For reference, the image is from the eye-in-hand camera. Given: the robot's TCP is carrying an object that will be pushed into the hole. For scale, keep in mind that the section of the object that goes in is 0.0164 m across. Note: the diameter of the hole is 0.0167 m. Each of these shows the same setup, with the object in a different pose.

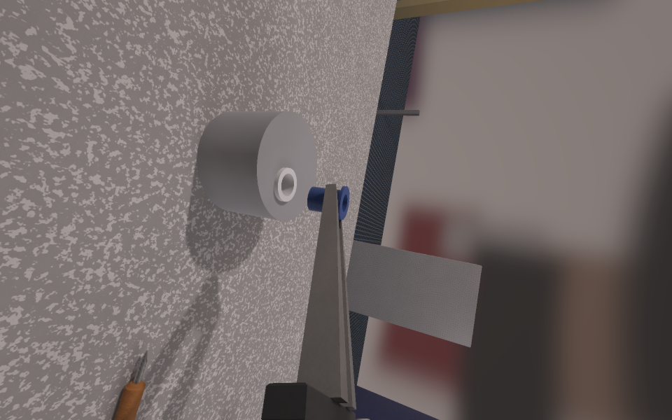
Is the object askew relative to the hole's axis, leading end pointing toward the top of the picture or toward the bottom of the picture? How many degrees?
0°

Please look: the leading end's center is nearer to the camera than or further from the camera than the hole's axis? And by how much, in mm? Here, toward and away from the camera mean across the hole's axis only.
nearer, 5.6 mm

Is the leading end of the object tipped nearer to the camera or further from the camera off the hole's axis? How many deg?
nearer, 5°

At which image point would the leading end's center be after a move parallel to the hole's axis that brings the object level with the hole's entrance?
(282, 194)

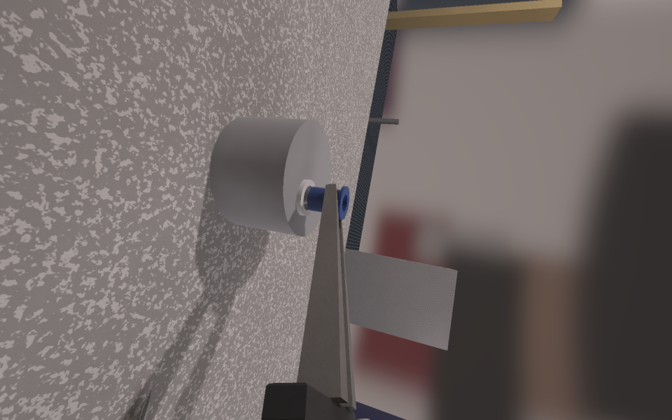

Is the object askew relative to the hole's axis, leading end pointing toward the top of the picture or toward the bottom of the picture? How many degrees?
0°

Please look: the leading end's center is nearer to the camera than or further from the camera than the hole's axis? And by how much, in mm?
0.0 mm

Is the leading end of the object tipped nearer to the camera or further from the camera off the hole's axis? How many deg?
0°

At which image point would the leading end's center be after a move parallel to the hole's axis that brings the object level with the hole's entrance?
(308, 198)

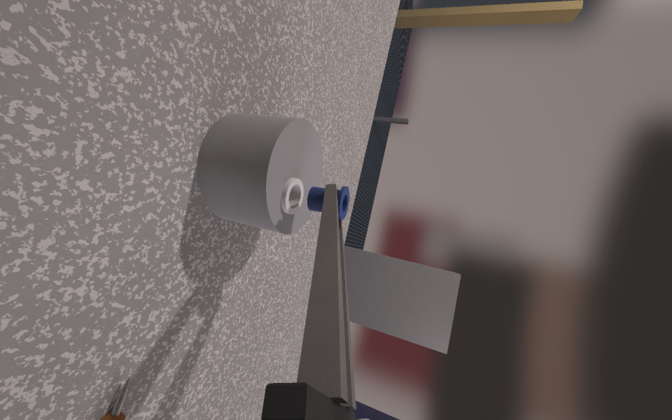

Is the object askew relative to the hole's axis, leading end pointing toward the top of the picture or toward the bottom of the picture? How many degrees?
down, 3°

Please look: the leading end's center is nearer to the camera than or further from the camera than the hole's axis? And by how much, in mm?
further, 2.4 mm

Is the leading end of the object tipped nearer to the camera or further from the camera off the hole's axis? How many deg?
nearer, 1°

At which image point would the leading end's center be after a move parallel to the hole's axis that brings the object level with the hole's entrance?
(296, 195)

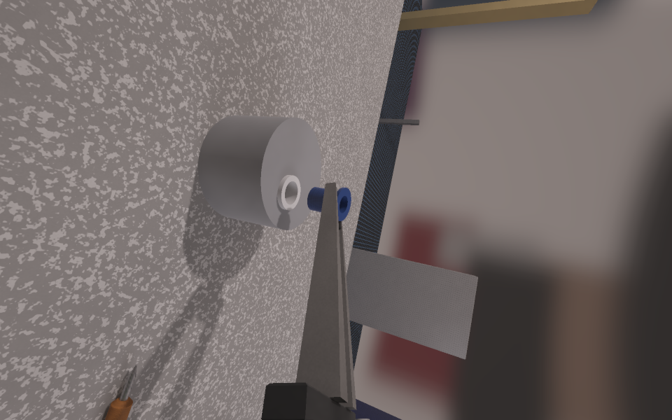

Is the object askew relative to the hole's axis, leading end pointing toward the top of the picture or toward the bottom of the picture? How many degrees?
up, 2°

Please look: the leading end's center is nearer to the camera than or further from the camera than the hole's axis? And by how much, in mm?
further, 2.3 mm

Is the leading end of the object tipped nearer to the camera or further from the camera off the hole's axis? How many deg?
further, 6°

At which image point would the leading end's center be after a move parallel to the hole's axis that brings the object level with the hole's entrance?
(292, 195)

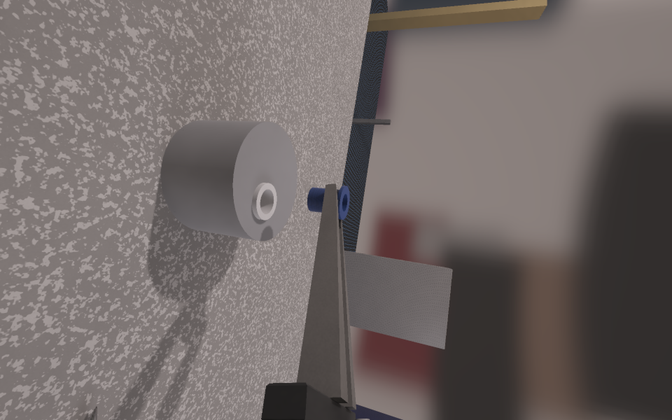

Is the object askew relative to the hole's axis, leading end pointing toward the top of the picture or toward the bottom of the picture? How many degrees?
0°

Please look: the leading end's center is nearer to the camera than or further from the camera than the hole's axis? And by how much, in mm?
further, 11.3 mm

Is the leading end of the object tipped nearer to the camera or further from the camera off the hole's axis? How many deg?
further, 2°

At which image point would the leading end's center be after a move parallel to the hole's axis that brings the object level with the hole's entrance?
(276, 195)

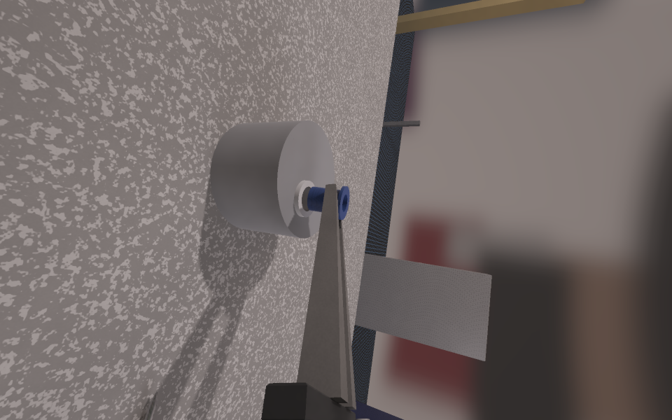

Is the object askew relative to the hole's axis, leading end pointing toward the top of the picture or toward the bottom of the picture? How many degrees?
up, 3°

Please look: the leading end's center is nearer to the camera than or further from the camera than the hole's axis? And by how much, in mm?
further, 1.6 mm

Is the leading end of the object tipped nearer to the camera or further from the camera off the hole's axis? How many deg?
nearer, 6°

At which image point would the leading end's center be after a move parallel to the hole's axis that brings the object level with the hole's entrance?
(309, 198)

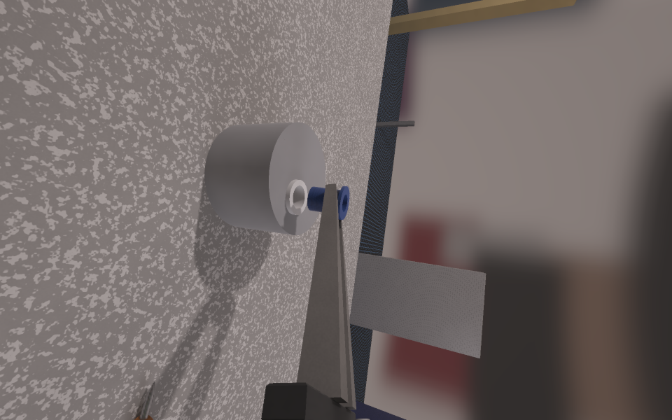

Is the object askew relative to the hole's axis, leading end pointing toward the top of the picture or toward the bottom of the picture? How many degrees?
up, 3°

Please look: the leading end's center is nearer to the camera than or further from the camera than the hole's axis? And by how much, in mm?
nearer, 2.8 mm

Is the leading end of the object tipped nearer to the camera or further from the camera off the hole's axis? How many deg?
nearer, 5°

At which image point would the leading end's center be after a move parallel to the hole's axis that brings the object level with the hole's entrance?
(297, 197)

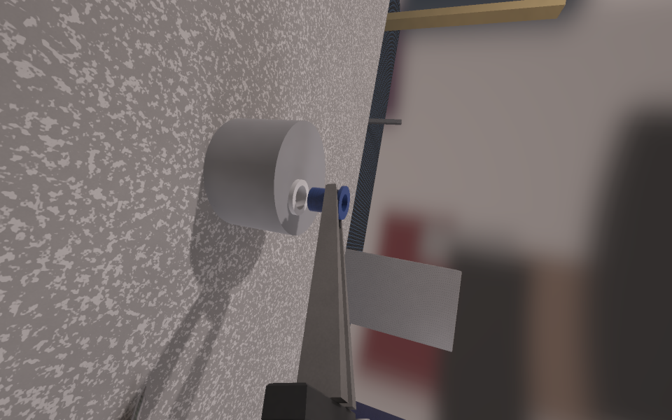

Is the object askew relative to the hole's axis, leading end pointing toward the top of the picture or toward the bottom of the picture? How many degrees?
down, 1°

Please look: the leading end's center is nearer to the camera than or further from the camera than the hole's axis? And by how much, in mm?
further, 0.1 mm

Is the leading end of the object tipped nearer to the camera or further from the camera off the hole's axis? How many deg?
further, 2°

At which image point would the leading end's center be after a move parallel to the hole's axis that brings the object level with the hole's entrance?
(301, 197)
